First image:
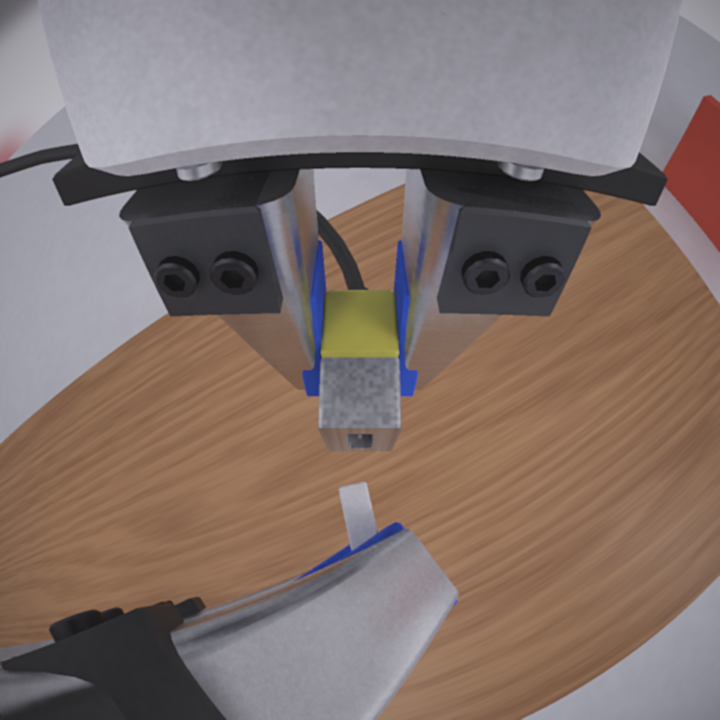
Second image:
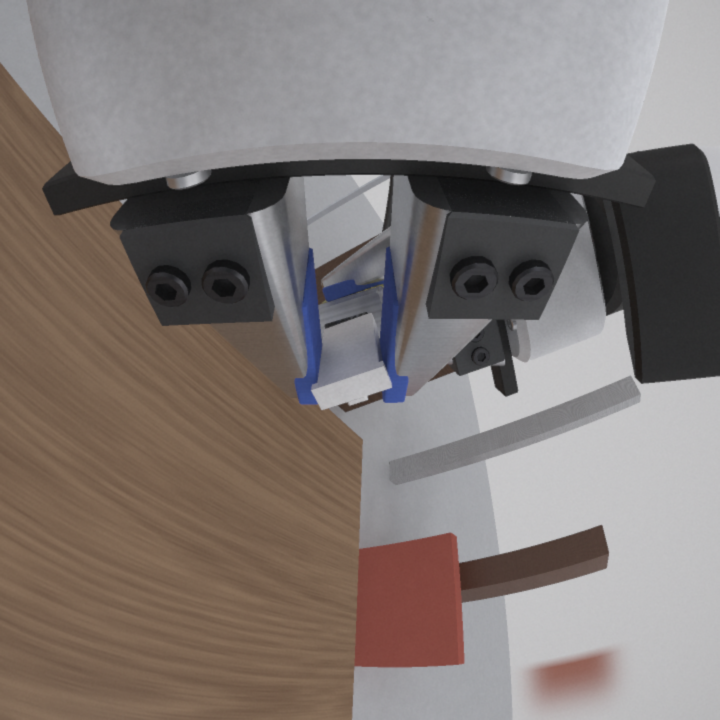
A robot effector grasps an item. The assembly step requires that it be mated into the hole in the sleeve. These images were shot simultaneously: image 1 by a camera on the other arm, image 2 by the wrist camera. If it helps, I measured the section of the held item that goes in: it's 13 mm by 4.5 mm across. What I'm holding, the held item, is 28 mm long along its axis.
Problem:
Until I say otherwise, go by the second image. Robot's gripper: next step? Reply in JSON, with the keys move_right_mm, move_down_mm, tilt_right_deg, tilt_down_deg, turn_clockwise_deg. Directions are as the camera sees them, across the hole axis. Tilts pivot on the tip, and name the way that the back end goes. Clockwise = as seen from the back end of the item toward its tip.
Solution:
{"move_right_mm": -2.7, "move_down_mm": 2.0, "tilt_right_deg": -11, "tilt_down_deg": -9, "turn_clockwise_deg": 1}

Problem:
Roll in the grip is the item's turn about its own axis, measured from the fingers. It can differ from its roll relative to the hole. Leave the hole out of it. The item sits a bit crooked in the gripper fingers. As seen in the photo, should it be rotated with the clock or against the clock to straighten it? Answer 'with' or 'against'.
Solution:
with
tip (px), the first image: x=354, y=491
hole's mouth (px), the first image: x=360, y=441
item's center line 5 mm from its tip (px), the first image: x=360, y=519
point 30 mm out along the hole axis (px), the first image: x=360, y=601
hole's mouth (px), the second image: x=347, y=325
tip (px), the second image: x=350, y=328
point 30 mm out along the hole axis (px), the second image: x=318, y=362
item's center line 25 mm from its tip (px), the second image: x=351, y=379
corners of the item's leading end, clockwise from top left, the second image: x=323, y=329, x=371, y=311, x=377, y=327, x=330, y=343
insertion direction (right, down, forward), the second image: [0.17, -0.33, 0.93]
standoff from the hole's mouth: 9.7 mm
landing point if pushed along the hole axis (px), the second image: x=357, y=319
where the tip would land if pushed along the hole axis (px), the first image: x=354, y=438

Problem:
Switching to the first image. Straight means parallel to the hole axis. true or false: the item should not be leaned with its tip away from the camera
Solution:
true

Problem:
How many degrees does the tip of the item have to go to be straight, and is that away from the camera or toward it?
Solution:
8°, toward the camera
